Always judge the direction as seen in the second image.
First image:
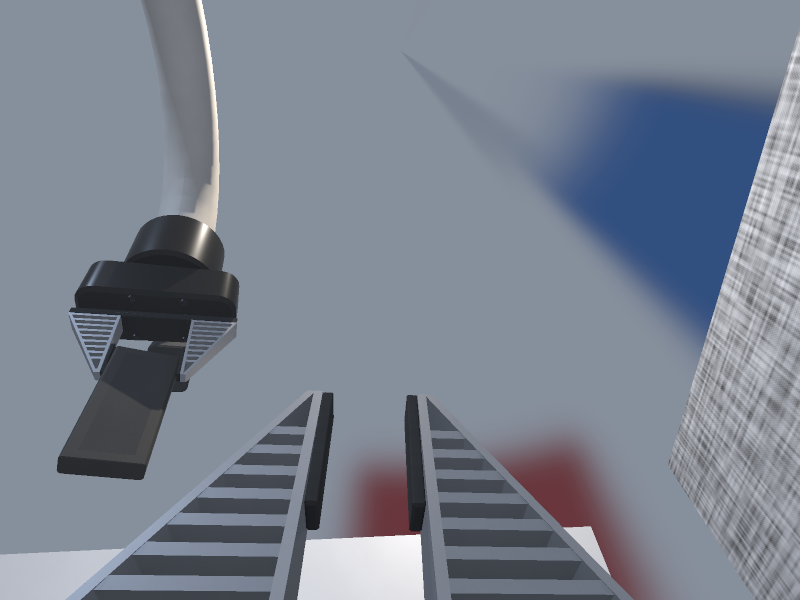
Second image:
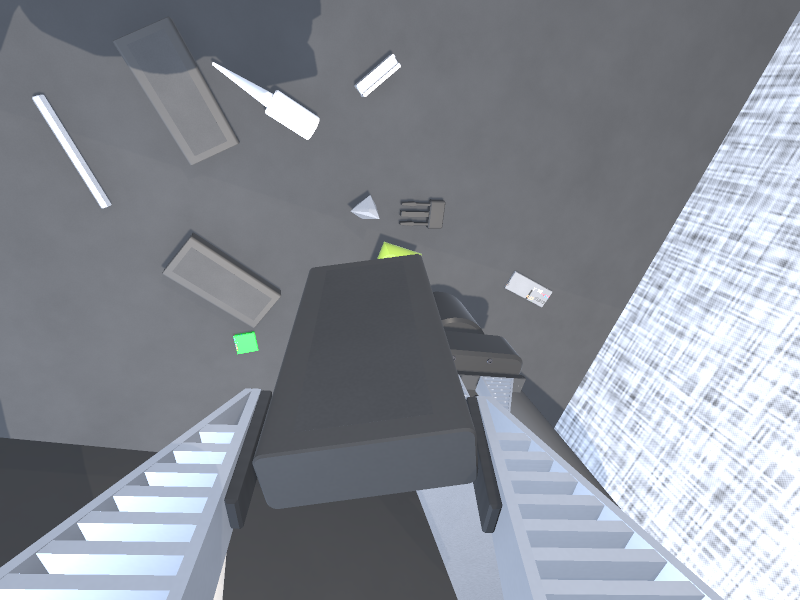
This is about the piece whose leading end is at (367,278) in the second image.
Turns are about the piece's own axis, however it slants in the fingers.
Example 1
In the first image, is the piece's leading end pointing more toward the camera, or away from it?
Toward

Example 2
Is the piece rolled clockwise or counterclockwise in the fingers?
Counterclockwise
